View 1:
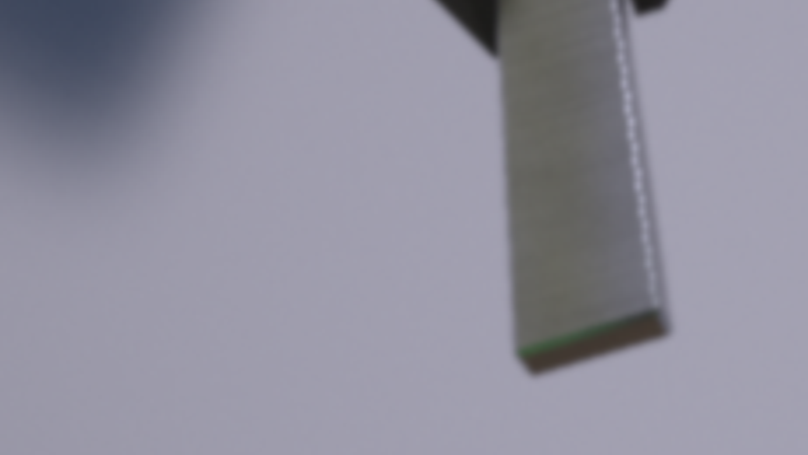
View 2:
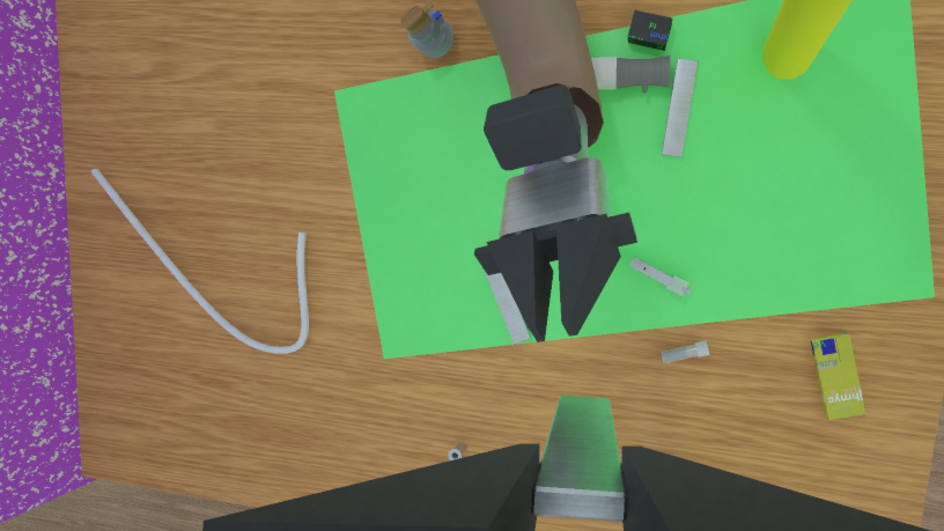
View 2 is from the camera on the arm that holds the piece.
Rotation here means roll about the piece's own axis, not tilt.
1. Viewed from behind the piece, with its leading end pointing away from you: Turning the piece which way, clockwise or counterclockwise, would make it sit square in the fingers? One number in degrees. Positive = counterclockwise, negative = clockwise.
2.3
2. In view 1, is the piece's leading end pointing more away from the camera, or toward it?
Toward
